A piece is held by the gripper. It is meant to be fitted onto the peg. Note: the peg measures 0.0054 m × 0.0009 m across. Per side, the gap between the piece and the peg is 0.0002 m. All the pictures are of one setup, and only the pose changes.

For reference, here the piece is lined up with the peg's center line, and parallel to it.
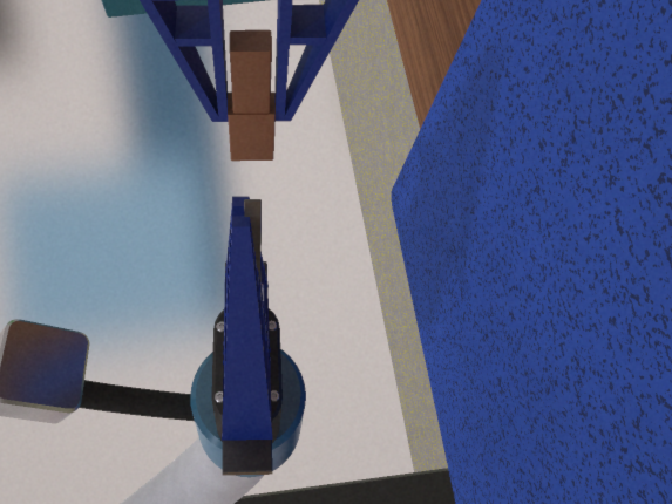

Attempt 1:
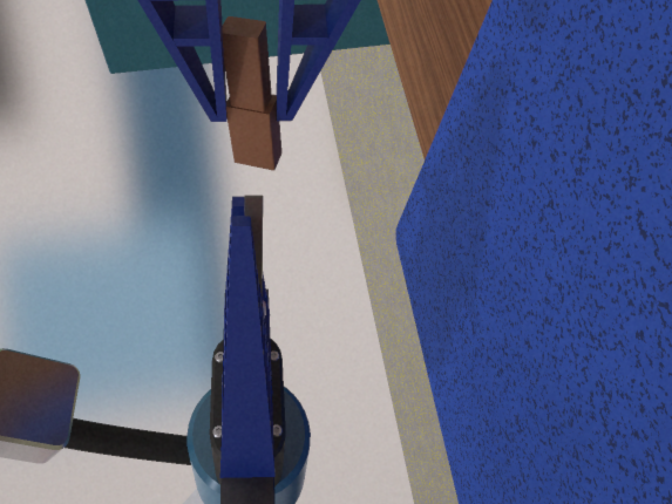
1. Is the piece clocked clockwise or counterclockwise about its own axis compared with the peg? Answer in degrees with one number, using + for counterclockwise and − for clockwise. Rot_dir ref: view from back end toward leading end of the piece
-20
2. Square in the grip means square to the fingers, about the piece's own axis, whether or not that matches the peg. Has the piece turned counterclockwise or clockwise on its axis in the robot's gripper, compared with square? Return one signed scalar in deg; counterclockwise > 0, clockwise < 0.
-20
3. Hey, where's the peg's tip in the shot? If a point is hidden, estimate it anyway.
(253, 195)
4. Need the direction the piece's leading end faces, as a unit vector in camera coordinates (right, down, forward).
[0.07, 0.65, 0.76]
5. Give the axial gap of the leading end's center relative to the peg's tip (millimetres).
17.2 mm

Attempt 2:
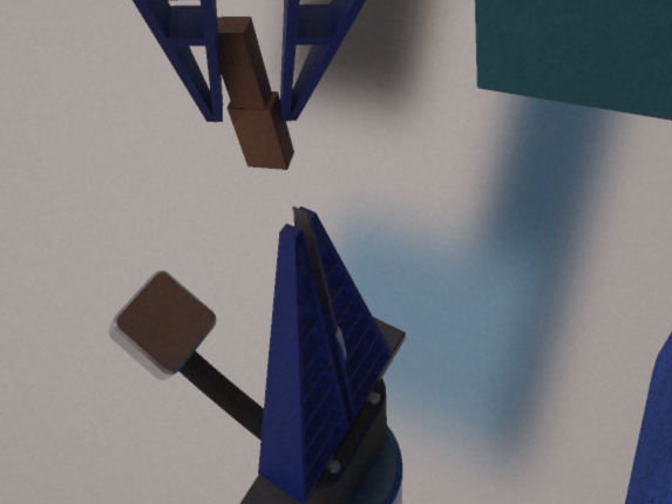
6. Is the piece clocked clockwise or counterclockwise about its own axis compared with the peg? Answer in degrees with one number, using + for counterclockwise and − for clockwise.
17
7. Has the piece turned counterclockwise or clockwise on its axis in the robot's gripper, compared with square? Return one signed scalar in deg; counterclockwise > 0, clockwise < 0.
-19
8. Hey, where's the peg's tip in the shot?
(300, 210)
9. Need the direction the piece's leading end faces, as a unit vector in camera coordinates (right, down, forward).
[0.23, 0.68, 0.69]
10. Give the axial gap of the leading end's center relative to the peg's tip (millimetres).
18.4 mm

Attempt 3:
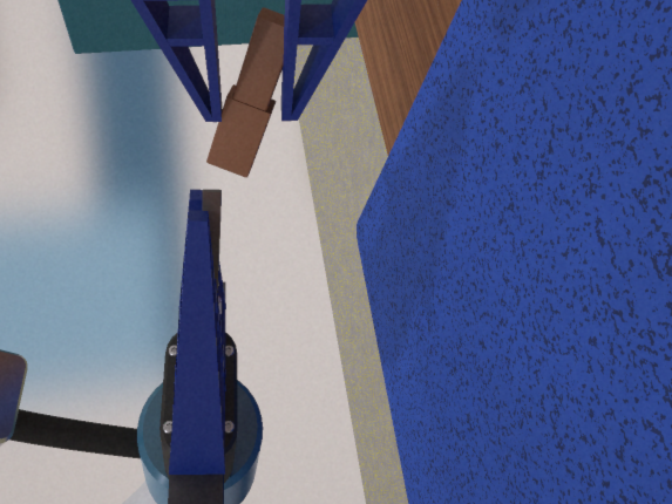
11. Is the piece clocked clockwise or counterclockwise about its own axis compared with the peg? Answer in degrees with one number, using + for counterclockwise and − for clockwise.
-17
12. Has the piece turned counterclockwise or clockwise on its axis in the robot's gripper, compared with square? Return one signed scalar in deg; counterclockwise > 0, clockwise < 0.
-14
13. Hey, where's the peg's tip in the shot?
(212, 190)
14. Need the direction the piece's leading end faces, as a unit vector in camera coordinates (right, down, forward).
[-0.29, 0.75, 0.59]
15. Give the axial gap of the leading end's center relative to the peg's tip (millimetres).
12.4 mm

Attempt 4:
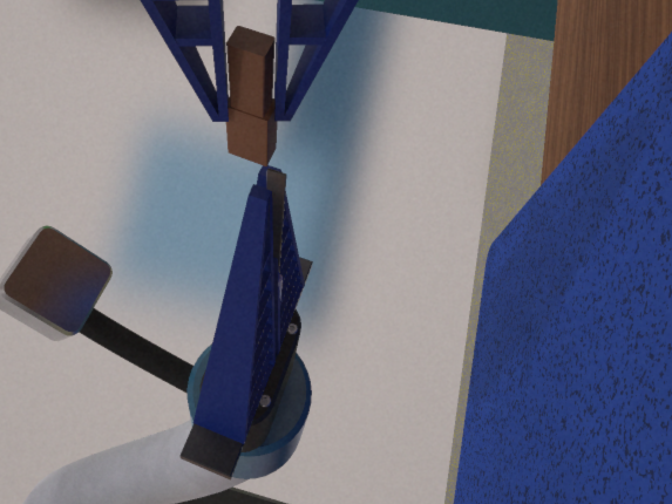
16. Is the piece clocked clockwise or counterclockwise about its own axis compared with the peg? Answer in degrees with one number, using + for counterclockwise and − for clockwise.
-2
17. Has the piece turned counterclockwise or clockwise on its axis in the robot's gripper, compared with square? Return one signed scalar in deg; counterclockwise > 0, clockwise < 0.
-24
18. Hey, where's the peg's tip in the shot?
(276, 171)
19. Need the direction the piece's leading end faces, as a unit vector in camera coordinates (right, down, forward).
[-0.01, 0.52, 0.85]
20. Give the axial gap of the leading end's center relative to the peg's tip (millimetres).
0.1 mm

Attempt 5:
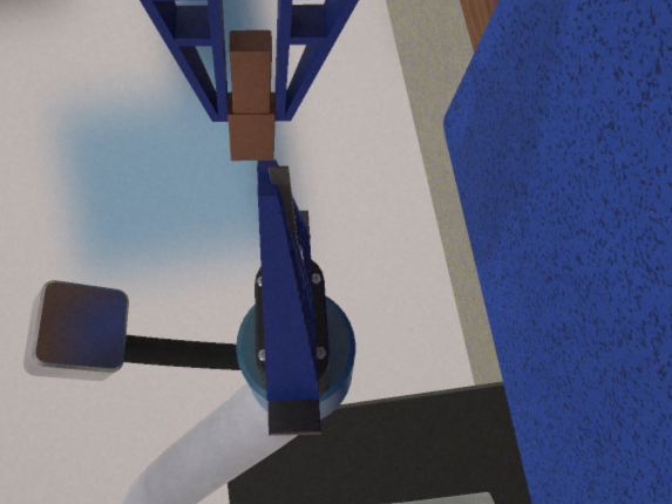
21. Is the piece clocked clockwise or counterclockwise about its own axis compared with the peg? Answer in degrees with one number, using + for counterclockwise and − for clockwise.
0
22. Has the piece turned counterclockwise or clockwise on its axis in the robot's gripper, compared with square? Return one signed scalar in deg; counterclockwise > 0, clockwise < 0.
0
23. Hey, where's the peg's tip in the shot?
(278, 167)
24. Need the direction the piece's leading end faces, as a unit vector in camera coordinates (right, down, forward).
[-0.01, 0.52, 0.85]
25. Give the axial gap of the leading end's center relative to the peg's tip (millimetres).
1.9 mm
